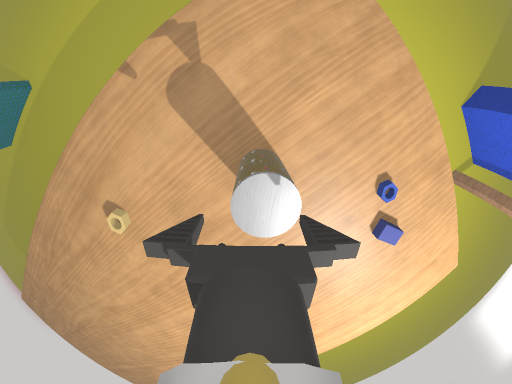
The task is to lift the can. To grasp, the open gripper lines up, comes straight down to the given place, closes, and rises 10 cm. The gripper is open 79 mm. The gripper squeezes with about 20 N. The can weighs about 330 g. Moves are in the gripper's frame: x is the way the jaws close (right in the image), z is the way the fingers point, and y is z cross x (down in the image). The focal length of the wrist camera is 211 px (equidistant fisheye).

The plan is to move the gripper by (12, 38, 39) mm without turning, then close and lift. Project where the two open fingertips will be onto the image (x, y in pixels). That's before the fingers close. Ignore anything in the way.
(225, 231) and (299, 231)

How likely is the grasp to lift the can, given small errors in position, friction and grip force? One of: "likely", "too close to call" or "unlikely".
unlikely

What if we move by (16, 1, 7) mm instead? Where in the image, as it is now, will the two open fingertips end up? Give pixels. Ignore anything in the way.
(224, 216) and (316, 216)

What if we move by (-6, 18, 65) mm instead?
(211, 204) and (281, 205)
